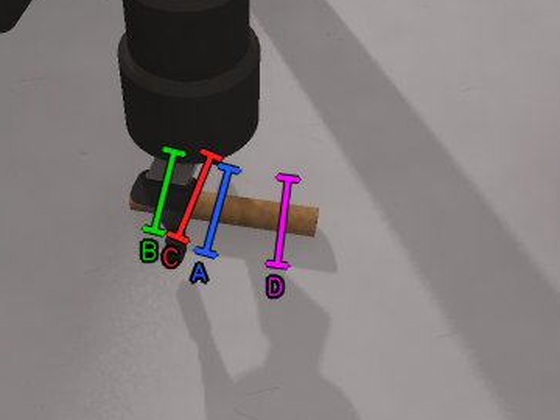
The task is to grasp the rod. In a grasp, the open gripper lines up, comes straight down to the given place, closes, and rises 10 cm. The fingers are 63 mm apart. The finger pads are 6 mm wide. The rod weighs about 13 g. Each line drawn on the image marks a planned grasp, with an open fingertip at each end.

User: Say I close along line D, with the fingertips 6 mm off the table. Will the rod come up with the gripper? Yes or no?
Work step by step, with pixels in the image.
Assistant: Open fingertips: (277, 264) and (288, 178)
Way in: clear.
The fingers overlap it by 10 mm from their tips.
Width at the pads: 16 mm
Once gripped, the pads press on it head-on.
Weight: about 13 g
Center of mass: (224, 209), 33 mm horizontally from the middle of where it's gripped
The pads can hold that.
Answer: Yes
